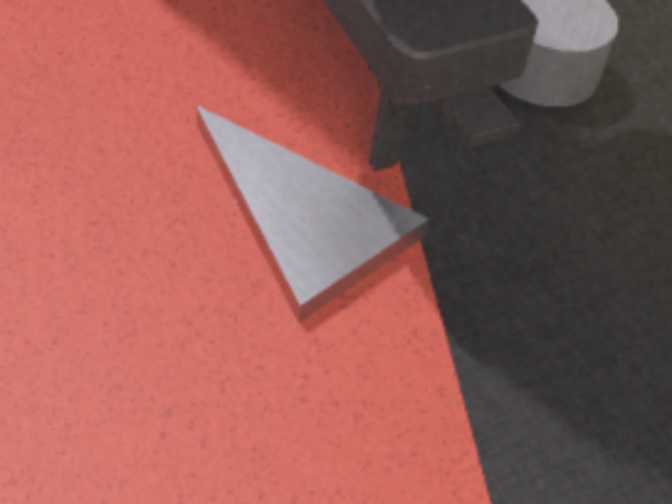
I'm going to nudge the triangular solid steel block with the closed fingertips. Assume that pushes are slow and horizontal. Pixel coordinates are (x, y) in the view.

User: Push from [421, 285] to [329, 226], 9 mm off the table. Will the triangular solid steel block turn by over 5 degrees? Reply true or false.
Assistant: false
